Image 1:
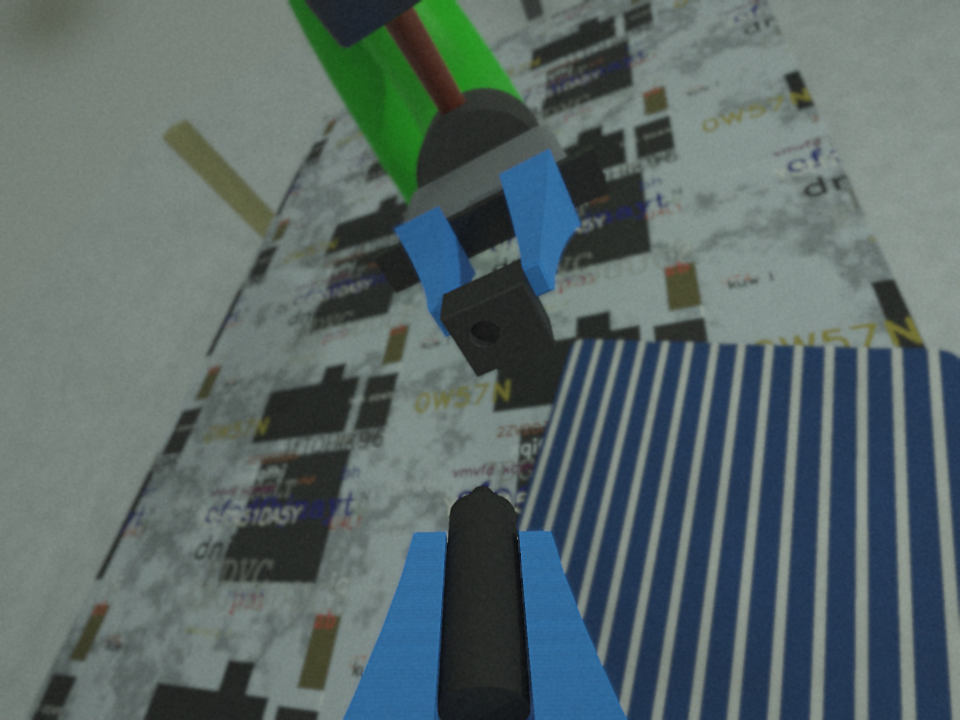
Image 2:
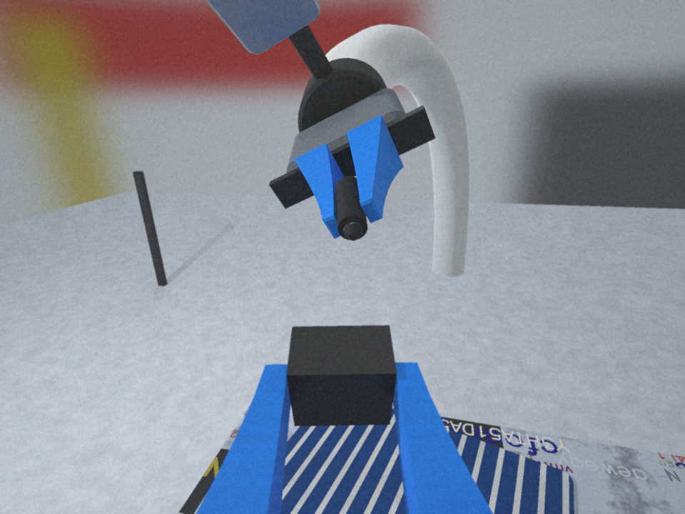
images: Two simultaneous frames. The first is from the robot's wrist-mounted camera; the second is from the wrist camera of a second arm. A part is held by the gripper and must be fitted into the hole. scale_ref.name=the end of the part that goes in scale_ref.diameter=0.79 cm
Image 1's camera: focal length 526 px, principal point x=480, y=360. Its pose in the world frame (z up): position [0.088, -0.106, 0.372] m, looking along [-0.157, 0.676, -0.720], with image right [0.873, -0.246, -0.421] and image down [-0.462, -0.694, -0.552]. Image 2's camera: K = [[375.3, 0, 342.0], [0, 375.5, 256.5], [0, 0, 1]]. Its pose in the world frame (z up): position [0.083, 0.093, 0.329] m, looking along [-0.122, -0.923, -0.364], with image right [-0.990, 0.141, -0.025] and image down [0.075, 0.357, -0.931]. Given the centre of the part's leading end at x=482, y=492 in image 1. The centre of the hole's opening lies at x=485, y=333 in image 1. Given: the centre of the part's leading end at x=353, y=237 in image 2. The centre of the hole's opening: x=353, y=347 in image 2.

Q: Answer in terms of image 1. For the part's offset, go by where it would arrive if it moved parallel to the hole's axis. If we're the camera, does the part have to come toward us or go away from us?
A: toward us
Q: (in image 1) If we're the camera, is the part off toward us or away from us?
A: away from us
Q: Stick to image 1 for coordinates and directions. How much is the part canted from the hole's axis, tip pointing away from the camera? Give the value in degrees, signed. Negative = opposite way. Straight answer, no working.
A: +3
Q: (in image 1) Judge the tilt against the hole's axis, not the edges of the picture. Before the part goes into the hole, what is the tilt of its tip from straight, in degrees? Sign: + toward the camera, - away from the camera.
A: -3°
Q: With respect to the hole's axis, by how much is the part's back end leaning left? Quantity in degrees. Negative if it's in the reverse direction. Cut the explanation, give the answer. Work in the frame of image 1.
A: 0
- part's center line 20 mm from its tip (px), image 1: x=482, y=579
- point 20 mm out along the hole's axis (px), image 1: x=486, y=374
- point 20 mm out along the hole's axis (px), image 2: x=351, y=299
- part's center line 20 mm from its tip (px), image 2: x=351, y=210
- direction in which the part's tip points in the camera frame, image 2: [0.03, 0.64, -0.76]
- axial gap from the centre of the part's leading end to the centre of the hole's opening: 57.9 mm
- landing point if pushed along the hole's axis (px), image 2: x=360, y=350
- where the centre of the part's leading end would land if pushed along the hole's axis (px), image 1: x=480, y=339
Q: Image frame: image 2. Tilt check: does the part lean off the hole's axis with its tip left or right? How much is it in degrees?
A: right, 1°
